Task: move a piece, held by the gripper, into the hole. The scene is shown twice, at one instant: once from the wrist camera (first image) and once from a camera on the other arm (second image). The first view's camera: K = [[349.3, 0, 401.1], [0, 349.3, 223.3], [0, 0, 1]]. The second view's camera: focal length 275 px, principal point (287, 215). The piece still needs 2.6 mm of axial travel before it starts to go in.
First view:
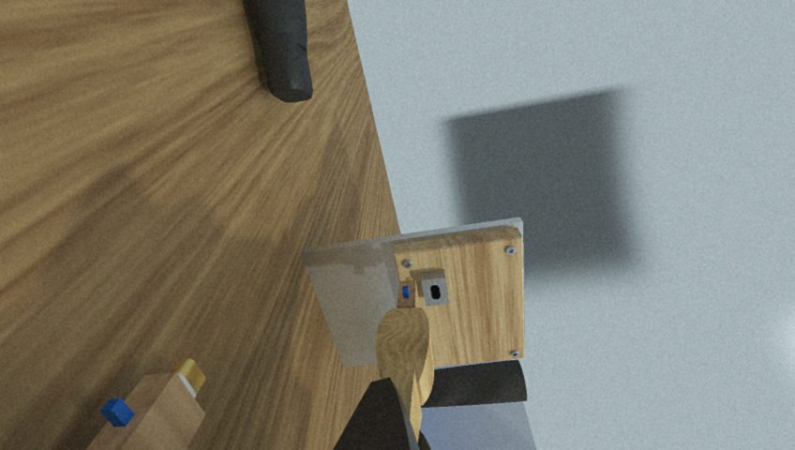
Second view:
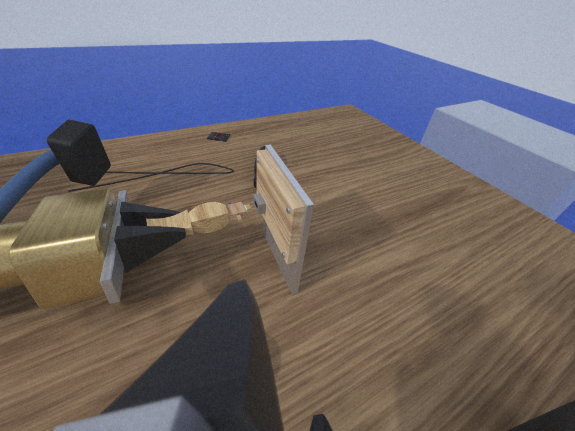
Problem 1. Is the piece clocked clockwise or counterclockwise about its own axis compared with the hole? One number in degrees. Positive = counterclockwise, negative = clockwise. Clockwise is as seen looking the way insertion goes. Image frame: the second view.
-3
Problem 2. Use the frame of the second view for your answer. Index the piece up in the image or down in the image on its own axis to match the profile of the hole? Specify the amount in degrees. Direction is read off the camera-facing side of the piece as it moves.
Up, 3°
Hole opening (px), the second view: (256, 204)
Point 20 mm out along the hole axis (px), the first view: (438, 324)
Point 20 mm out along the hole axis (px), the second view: (233, 208)
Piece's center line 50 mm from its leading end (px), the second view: (194, 221)
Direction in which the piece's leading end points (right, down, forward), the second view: [0.92, -0.24, 0.31]
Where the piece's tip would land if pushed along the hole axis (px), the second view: (253, 207)
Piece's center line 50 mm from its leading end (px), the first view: (403, 384)
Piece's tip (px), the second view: (250, 207)
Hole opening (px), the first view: (435, 292)
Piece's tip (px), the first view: (410, 283)
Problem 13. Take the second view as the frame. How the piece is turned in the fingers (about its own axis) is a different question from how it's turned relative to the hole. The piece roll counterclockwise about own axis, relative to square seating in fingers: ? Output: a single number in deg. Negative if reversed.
-14
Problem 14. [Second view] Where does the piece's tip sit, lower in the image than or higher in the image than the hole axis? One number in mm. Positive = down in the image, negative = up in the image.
1.8
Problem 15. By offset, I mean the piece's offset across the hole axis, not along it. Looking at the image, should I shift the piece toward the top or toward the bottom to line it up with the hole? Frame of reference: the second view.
Shift it toward the top of the image.
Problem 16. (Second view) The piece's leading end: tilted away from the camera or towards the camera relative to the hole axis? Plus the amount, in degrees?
Towards, 1°
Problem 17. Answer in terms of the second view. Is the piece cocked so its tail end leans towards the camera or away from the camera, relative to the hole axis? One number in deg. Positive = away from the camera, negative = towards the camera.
1
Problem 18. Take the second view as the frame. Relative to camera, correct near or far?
Near
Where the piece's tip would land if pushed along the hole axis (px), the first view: (410, 280)
